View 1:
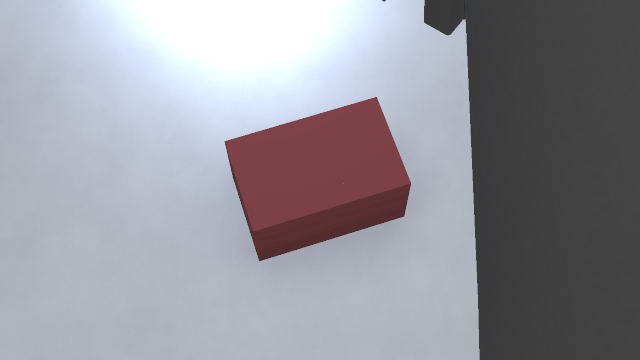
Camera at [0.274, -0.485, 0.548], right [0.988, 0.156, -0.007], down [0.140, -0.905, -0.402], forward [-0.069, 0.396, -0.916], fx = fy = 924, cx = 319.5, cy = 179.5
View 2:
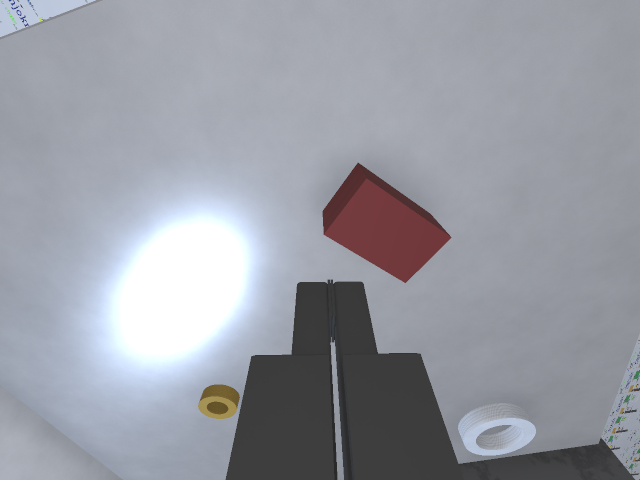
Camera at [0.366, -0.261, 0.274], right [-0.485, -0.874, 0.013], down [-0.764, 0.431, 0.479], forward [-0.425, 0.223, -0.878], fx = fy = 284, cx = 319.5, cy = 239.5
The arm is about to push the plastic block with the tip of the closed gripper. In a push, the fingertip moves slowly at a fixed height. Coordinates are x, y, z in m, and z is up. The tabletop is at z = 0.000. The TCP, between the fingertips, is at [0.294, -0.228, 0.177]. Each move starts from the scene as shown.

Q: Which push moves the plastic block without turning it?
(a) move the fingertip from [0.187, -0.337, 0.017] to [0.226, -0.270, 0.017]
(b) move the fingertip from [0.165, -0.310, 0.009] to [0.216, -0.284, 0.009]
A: (a)
